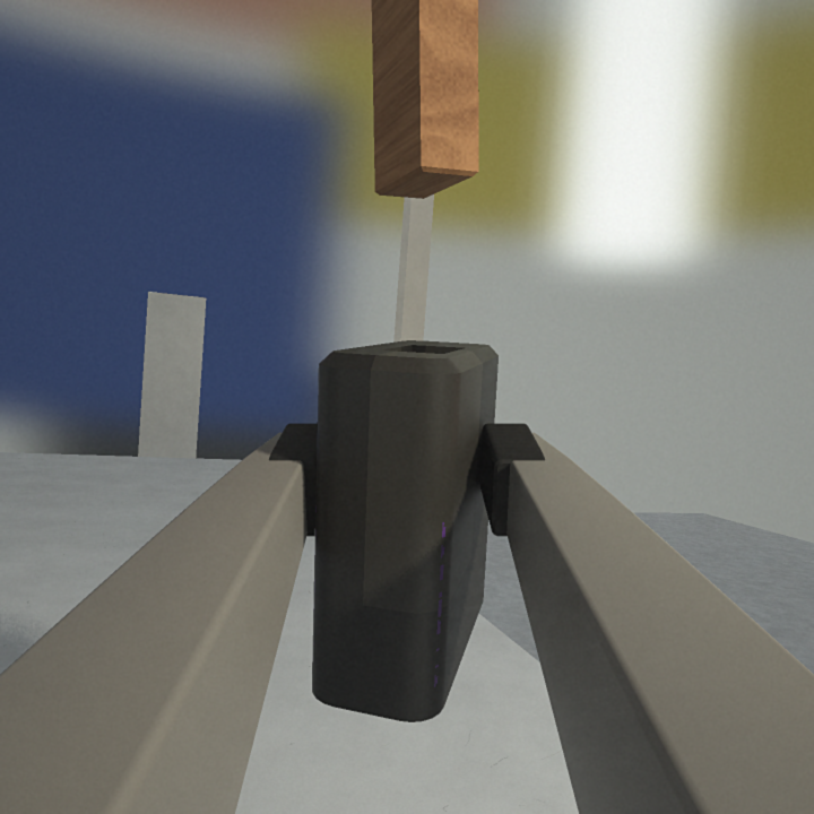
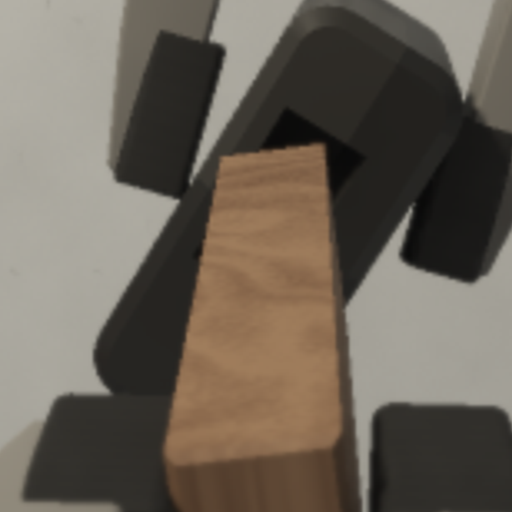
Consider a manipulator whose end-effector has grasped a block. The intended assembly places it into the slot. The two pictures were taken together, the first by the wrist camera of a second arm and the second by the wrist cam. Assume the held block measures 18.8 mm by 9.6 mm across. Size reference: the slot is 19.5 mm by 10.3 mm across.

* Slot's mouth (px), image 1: [426, 349]
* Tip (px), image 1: [423, 186]
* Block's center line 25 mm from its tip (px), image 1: [421, 23]
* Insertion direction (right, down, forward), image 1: [-0.04, 0.99, 0.15]
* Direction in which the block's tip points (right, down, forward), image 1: [0.01, 0.99, 0.11]
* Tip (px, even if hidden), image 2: [285, 246]
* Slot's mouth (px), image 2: [278, 207]
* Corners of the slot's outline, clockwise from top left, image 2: [285, 106], [366, 157], [271, 306], [191, 257]
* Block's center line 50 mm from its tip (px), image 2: [280, 420]
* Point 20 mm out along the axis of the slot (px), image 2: [268, 242]
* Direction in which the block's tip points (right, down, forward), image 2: [0.02, -0.30, 0.95]
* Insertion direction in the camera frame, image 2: [0.06, -0.25, 0.97]
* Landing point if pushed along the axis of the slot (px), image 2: [297, 199]
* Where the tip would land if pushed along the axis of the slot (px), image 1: [416, 349]
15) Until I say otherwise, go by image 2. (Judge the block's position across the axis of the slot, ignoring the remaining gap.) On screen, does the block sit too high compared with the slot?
Yes
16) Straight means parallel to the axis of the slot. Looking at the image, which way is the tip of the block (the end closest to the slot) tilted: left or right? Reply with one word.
left
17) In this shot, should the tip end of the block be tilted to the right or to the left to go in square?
It should be tilted to the right.
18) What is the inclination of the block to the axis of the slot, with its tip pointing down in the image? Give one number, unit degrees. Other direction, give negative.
-3
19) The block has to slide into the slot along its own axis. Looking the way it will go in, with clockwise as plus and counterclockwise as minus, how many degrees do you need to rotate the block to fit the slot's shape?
+39°
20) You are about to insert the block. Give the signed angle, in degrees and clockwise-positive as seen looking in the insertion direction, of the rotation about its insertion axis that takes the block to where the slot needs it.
+39°
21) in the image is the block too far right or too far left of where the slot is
too far right
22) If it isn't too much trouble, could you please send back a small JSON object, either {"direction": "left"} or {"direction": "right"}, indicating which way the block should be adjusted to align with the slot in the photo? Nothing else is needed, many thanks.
{"direction": "left"}
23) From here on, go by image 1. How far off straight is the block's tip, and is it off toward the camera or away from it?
2°, toward the camera
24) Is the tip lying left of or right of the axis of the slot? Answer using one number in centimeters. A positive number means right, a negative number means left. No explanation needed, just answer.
-0.17
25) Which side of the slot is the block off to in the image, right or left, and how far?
Left, 1.7 mm
